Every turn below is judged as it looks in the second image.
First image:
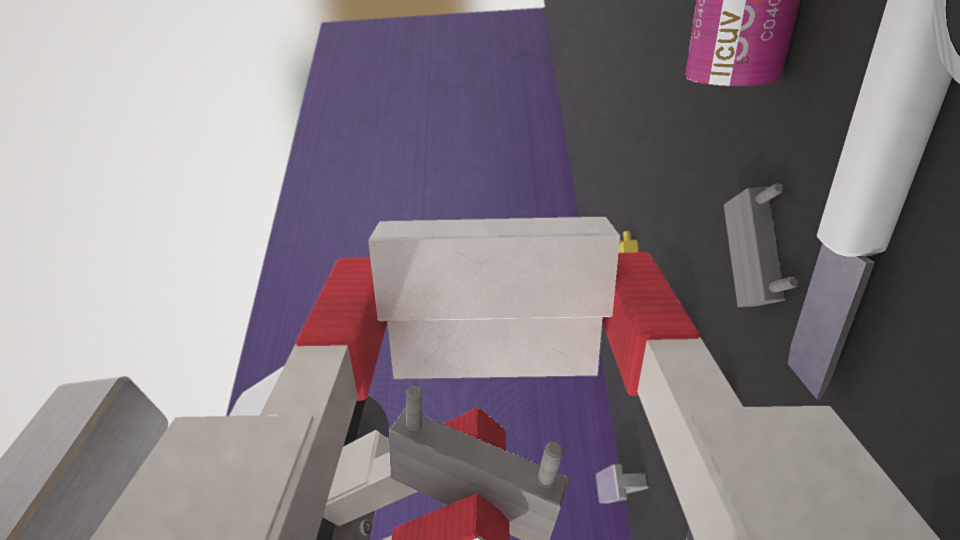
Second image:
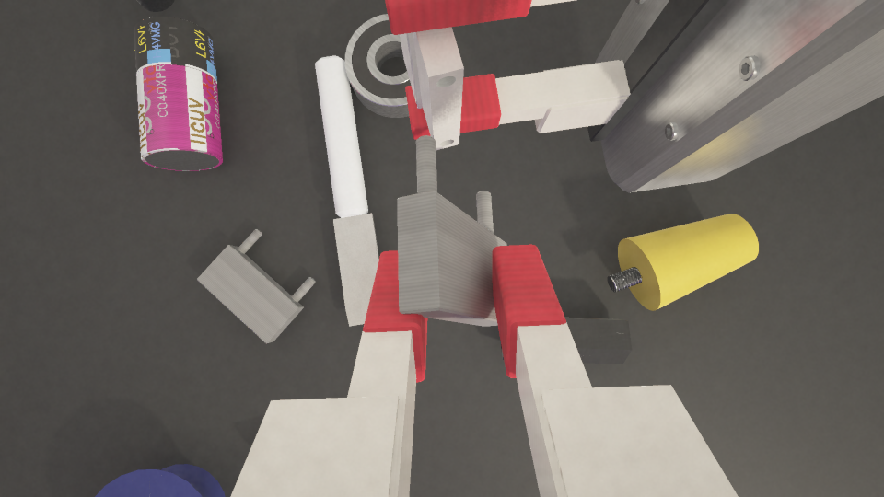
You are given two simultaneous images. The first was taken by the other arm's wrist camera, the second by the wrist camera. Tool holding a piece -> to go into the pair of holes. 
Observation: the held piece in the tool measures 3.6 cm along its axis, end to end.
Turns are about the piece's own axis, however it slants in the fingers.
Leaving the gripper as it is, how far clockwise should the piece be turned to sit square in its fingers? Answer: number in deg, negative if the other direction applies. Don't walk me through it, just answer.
23

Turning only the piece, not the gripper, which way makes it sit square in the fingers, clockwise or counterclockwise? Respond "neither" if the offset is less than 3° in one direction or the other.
Clockwise
